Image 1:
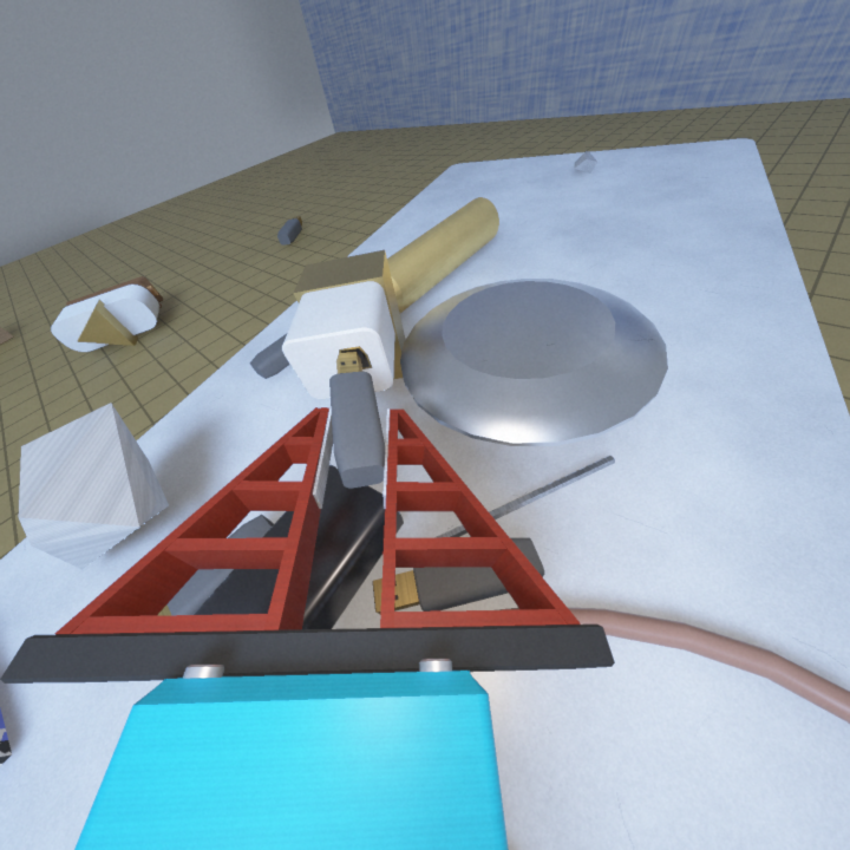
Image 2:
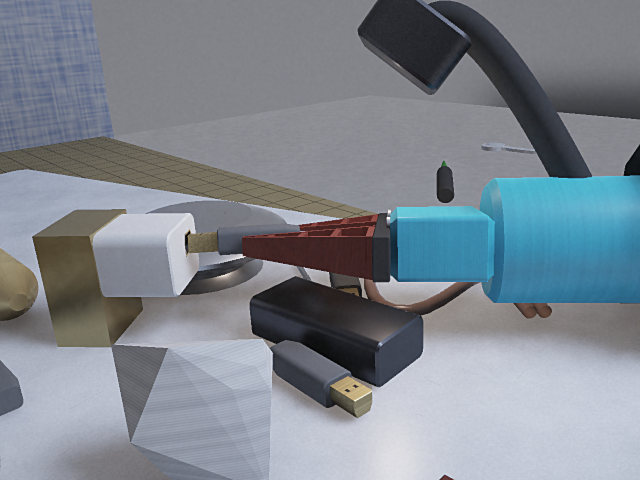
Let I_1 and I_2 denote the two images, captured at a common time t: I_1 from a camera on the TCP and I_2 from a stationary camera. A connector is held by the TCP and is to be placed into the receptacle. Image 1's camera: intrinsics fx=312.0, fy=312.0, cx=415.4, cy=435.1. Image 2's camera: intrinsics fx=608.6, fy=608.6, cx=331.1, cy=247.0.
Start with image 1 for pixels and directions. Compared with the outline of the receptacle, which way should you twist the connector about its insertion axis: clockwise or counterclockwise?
Twist it counterclockwise.
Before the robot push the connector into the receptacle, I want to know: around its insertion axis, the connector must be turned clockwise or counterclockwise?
Counterclockwise
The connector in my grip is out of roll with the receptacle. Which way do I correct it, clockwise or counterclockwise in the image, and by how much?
Counterclockwise, by 13°.
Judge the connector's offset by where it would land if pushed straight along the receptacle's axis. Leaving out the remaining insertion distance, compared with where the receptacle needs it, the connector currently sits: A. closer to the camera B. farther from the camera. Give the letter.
B
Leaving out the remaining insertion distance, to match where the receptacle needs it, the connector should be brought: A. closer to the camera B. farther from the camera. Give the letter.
A
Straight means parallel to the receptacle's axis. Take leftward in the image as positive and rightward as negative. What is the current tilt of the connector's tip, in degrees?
10°
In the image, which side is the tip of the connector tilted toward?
Left
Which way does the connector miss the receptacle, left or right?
left
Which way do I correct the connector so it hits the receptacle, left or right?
right
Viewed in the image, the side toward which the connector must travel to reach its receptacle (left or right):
Right
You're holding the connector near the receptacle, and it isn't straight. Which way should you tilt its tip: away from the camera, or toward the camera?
toward
